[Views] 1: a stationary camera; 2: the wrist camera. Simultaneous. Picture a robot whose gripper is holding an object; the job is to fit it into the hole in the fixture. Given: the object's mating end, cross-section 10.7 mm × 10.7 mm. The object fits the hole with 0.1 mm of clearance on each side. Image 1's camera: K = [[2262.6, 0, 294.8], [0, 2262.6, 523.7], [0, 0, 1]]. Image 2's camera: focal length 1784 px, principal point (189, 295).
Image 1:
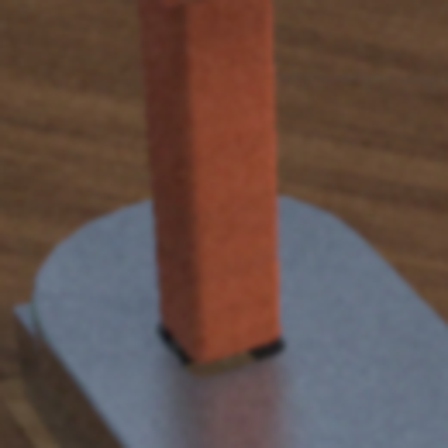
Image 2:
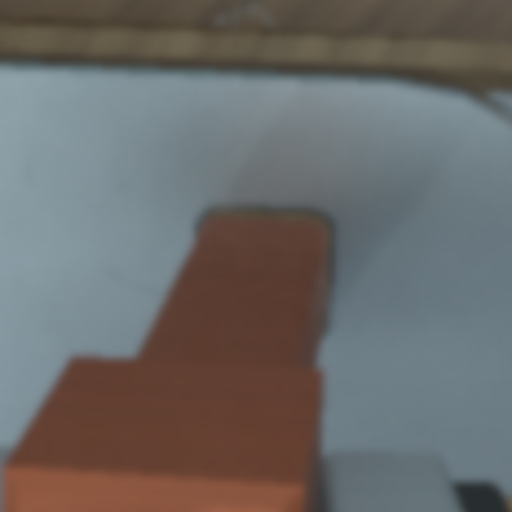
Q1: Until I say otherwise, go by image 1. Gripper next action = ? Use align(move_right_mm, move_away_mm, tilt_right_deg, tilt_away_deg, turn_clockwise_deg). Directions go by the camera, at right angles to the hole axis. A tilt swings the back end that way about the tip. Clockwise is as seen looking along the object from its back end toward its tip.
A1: align(0.0, 0.0, 0, 0, 0)
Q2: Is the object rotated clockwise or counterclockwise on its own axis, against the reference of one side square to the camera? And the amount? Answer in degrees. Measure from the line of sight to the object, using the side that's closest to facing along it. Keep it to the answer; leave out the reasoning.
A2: counterclockwise, 24.6°
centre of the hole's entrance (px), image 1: (220, 337)
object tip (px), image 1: (219, 329)
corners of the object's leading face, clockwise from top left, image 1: (163, 319), (238, 295), (276, 339), (200, 364)
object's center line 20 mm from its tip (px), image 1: (212, 175)
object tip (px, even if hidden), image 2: (262, 278)
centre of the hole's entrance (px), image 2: (263, 275)
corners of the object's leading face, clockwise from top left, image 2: (208, 221), (320, 227), (316, 334), (206, 328)
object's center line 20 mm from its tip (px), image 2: (238, 351)
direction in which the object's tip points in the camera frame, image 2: [0.13, -0.28, 0.95]
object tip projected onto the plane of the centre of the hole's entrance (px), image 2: (263, 275)
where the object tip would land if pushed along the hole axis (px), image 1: (220, 337)
